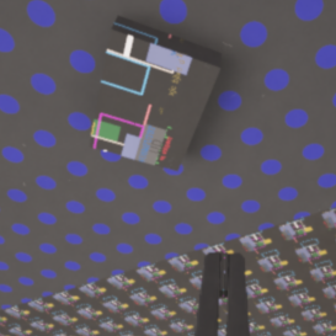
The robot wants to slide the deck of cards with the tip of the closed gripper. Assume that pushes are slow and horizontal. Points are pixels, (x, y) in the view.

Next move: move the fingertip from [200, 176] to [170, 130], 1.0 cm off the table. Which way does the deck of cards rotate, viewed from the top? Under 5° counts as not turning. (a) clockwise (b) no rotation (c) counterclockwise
a
